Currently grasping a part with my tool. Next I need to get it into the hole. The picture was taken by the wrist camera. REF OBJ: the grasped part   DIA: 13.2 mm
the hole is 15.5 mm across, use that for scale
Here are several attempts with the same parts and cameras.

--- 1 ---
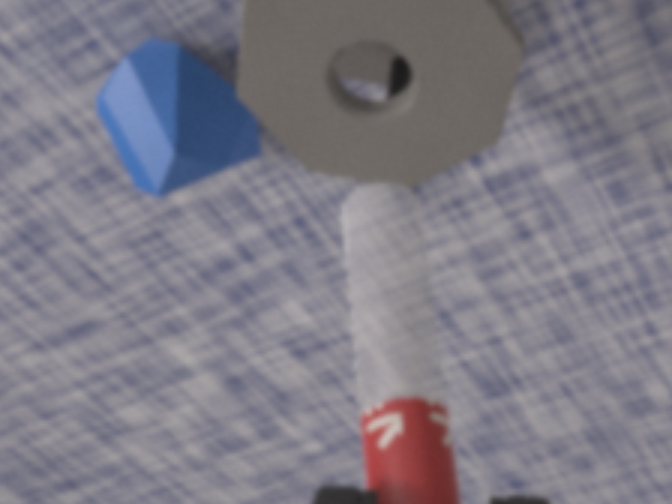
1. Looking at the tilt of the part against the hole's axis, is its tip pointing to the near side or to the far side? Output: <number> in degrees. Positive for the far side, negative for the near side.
-13
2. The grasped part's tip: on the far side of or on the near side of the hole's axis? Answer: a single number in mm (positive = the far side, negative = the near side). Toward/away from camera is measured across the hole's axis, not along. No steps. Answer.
+5.5
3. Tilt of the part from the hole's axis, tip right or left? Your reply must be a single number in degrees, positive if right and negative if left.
-11
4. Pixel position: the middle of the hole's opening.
(372, 82)
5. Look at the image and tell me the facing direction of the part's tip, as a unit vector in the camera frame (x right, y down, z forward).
[-0.13, -0.85, 0.51]
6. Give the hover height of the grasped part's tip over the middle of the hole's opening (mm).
27.7 mm

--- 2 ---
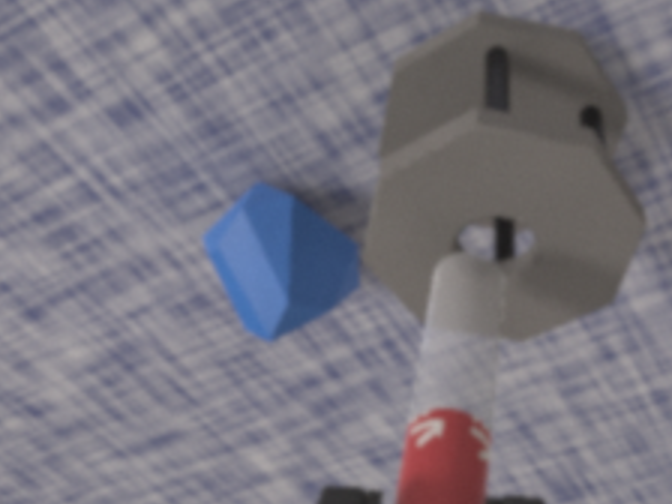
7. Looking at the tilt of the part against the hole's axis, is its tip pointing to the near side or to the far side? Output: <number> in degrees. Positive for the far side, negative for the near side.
+3
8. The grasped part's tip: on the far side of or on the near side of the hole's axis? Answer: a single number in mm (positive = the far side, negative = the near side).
-0.5
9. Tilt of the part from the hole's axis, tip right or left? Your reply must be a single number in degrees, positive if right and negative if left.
+4
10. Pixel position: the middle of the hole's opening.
(496, 251)
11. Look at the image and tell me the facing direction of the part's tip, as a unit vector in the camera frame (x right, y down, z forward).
[0.10, -0.64, 0.76]
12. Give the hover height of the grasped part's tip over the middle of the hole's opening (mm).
7.8 mm

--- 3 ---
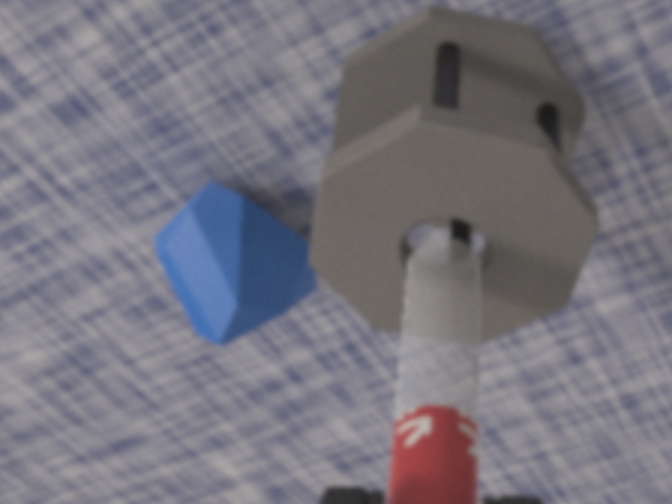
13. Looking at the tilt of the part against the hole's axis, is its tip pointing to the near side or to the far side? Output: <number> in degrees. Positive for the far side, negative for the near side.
0
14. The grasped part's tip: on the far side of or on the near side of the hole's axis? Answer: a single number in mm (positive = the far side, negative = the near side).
0.0
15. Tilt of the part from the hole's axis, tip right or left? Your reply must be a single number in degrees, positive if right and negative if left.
0
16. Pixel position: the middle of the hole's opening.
(445, 252)
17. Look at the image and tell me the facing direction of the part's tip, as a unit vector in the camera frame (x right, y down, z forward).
[0.03, -0.69, 0.73]
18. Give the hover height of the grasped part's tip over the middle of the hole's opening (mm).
2.7 mm

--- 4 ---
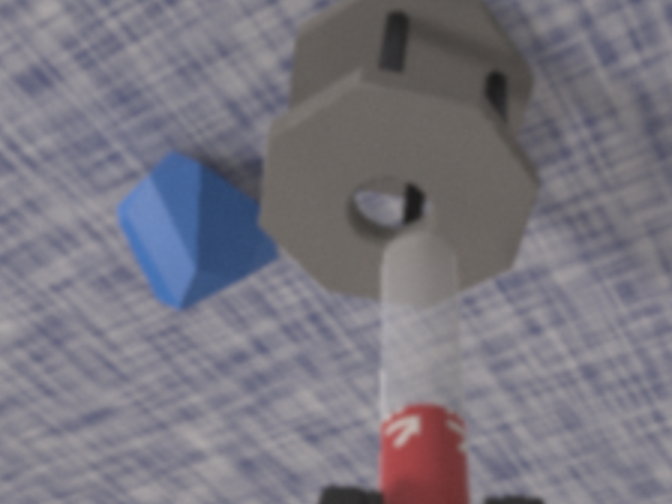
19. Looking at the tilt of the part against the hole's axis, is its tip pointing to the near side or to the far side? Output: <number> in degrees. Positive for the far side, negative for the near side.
-1
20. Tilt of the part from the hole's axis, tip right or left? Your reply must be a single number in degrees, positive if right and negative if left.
-4
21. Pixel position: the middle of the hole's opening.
(391, 213)
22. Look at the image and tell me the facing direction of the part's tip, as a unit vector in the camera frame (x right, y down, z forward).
[-0.04, -0.71, 0.71]
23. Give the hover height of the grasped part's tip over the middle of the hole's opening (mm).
11.9 mm

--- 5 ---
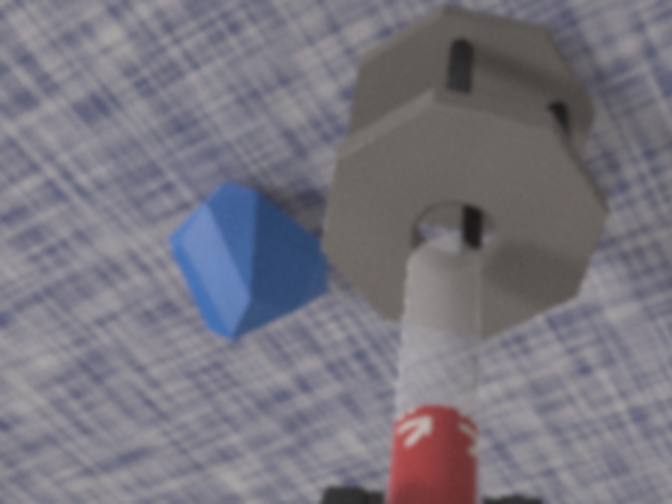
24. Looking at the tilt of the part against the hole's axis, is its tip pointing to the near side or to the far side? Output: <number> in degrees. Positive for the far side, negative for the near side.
-4
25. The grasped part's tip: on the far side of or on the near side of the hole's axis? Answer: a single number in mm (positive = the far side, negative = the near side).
+0.7
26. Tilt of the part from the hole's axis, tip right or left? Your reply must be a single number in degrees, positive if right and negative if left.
-1
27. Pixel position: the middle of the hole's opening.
(456, 239)
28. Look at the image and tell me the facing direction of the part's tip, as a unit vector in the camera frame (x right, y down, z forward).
[0.03, -0.69, 0.73]
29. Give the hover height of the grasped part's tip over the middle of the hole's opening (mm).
6.5 mm

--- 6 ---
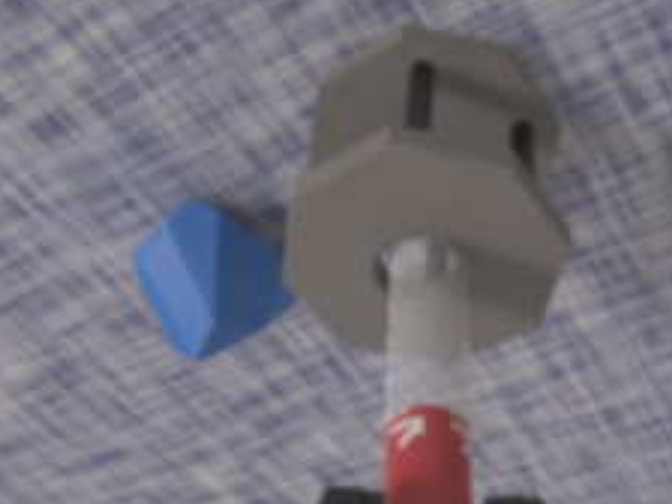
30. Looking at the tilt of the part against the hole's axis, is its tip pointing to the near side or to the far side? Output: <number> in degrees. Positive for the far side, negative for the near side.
0
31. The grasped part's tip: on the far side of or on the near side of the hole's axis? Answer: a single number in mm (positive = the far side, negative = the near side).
-3.4
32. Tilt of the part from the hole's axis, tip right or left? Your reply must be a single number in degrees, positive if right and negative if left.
-3
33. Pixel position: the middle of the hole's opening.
(418, 272)
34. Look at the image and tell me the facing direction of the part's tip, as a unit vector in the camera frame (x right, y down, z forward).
[-0.02, -0.69, 0.72]
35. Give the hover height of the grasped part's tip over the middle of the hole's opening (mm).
0.4 mm

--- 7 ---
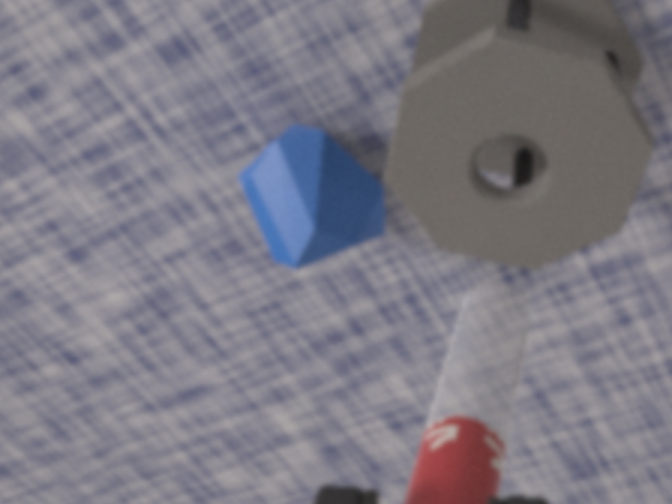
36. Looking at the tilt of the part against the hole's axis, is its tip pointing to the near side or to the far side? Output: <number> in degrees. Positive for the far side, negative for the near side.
+5
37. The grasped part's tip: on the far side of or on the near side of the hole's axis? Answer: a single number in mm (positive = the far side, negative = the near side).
+13.4
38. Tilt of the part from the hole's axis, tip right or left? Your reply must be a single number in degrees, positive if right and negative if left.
+5
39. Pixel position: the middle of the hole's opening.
(510, 170)
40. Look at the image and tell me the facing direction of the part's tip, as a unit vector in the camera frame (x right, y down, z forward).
[0.17, -0.54, 0.82]
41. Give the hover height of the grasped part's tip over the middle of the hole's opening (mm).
27.6 mm

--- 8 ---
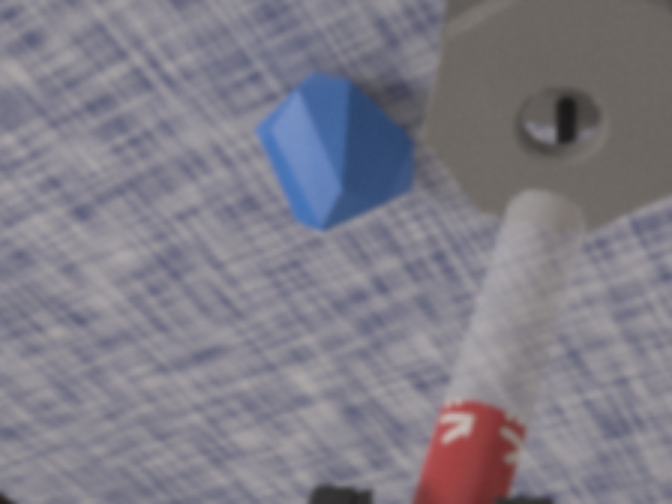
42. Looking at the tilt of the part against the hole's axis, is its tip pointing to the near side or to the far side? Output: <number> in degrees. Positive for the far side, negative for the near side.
-15
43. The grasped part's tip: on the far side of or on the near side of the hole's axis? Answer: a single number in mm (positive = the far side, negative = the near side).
+1.3
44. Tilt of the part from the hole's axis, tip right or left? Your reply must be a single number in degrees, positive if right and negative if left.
+13
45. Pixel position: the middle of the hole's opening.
(561, 127)
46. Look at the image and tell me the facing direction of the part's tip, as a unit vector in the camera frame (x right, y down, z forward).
[0.29, -0.83, 0.48]
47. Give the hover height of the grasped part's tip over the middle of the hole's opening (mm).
23.2 mm
